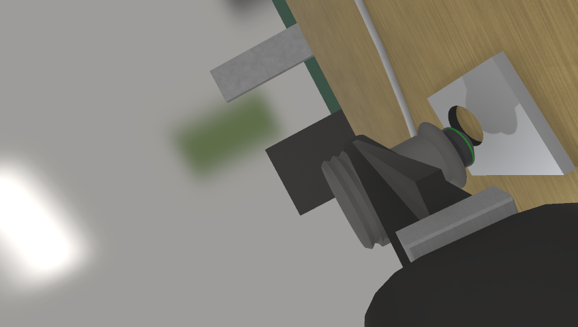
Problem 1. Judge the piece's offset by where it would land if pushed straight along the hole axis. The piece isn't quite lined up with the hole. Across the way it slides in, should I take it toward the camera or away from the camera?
away

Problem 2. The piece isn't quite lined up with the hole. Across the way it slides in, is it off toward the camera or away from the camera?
toward

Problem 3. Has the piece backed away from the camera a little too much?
No

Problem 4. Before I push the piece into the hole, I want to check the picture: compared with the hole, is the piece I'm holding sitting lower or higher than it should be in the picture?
lower

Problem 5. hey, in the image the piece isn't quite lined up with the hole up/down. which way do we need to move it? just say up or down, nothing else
up

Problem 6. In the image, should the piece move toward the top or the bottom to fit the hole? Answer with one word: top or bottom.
top
